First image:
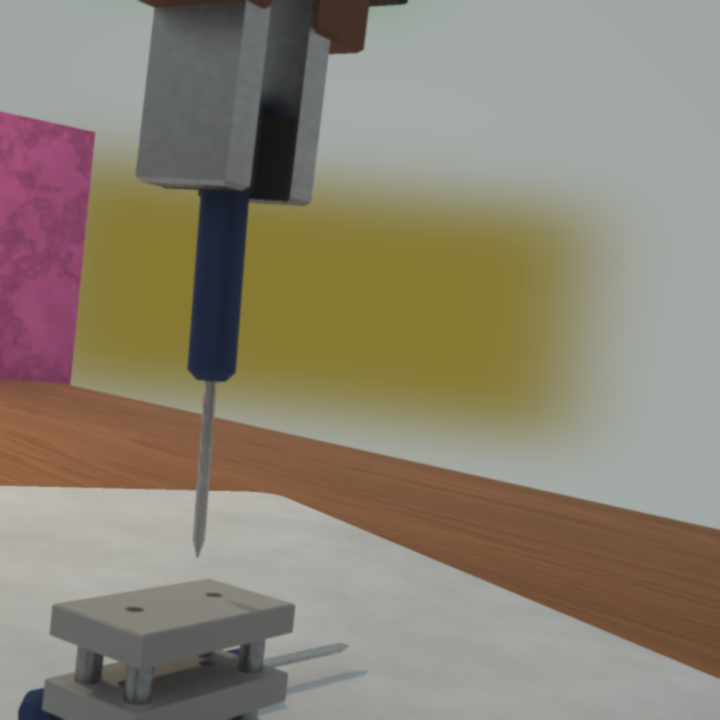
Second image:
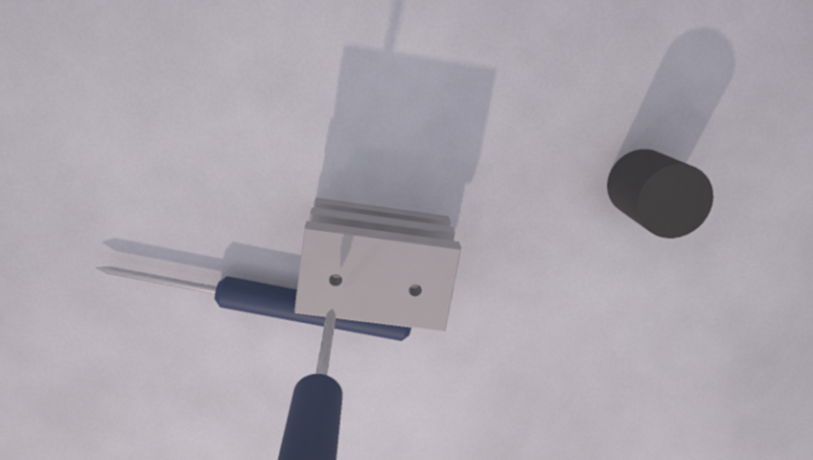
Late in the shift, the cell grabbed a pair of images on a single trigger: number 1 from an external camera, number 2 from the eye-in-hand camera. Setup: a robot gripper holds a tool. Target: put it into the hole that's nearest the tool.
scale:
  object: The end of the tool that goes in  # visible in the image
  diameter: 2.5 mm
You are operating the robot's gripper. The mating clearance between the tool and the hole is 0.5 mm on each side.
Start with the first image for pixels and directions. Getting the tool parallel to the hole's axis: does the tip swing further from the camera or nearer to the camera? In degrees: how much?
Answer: Further, 1°
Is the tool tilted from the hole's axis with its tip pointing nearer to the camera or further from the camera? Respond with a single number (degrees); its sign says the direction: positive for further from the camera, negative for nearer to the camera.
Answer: -1
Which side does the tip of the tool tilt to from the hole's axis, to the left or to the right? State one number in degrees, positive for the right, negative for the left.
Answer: +1
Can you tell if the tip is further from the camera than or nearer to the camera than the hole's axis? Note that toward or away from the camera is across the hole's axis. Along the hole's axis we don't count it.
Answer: Further
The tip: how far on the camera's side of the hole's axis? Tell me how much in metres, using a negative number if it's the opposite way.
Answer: -0.0036
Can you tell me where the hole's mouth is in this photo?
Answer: (214, 595)
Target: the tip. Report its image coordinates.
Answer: (197, 557)
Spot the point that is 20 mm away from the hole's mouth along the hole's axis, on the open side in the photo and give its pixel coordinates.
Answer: (224, 497)
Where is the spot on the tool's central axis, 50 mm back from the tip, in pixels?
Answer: (215, 314)
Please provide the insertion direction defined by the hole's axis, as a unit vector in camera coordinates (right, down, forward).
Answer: [-0.10, 0.99, 0.03]
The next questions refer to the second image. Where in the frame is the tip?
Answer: (332, 309)
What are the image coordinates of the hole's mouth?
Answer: (335, 280)
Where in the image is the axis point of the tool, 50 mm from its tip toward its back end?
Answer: (311, 431)
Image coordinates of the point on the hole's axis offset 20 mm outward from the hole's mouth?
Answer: (330, 311)
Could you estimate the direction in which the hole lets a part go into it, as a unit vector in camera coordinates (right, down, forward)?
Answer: [-0.04, -0.29, 0.95]
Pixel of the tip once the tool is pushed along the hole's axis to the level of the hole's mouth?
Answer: (333, 299)
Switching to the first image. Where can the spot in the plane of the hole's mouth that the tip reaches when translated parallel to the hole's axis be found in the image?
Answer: (194, 589)
